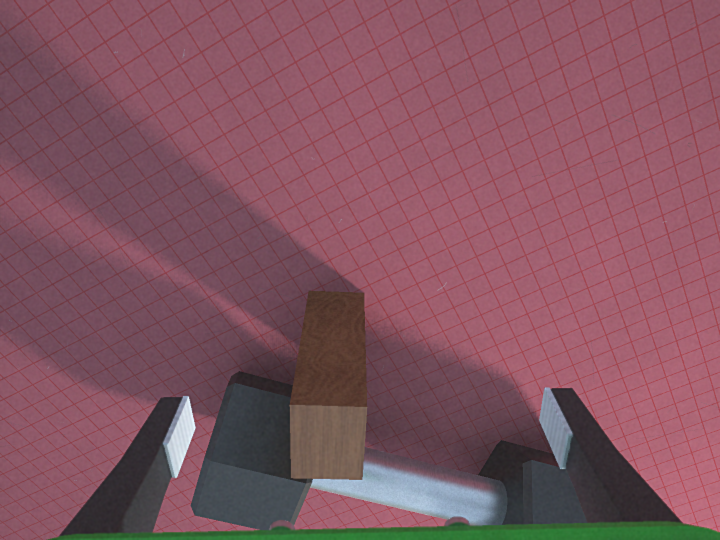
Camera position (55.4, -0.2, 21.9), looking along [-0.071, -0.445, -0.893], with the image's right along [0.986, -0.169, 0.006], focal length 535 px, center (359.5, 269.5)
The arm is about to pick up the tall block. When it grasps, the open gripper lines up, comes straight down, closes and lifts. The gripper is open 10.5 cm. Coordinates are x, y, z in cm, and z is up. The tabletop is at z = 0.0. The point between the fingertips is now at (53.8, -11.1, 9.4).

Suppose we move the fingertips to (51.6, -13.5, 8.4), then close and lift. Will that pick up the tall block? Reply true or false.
false

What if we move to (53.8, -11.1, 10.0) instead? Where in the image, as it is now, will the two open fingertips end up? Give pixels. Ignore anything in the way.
(186, 426) and (547, 417)

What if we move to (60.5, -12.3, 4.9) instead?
(406, 329) and (685, 322)

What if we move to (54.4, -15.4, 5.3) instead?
(266, 420) and (525, 414)

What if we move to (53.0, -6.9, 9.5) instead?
(112, 298) and (506, 289)
